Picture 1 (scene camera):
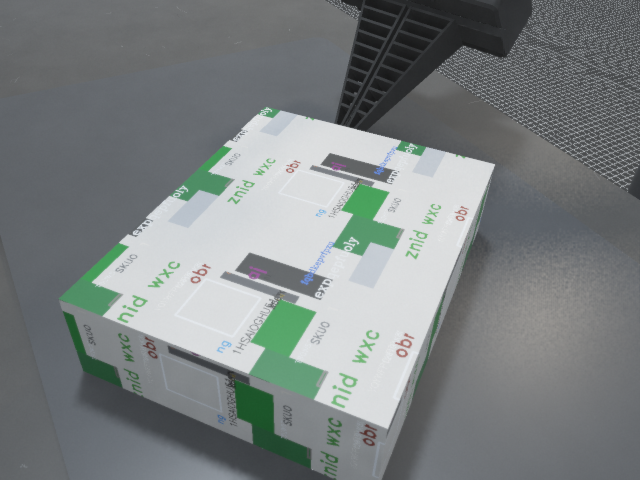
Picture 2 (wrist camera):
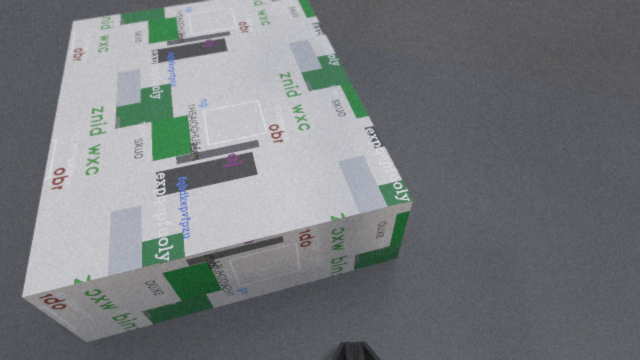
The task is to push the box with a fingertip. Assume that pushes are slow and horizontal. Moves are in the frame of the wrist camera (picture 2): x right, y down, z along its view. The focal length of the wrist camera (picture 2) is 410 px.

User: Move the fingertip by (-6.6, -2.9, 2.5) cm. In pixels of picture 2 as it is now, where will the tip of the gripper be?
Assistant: (200, 262)

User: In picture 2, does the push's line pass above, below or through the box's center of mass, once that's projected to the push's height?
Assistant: Below it

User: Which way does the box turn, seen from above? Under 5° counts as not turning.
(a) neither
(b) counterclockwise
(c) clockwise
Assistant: c
